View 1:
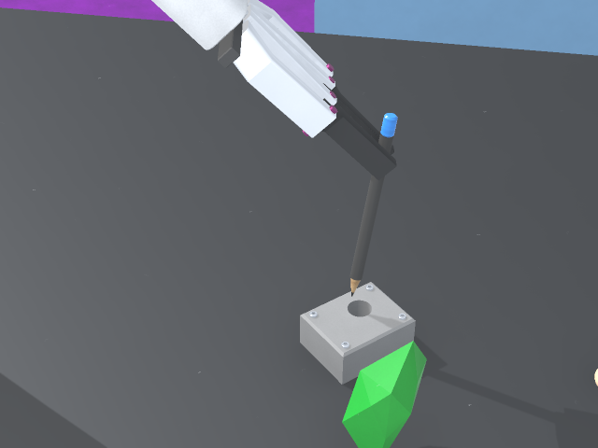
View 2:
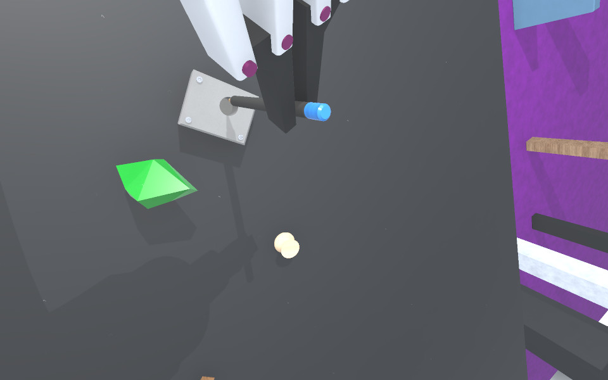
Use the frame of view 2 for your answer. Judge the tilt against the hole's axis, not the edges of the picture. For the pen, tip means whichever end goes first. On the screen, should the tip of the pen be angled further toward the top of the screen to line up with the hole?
No
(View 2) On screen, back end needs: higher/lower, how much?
Higher, 4°
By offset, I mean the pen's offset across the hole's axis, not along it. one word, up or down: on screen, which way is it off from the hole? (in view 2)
up
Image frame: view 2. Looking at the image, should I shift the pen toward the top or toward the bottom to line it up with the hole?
Shift it toward the bottom of the image.
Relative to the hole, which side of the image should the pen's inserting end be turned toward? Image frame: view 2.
Right
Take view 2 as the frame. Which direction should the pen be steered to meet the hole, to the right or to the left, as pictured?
It should be steered to the right.
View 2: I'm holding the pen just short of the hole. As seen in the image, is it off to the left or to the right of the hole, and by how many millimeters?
To the left, 1.9 mm
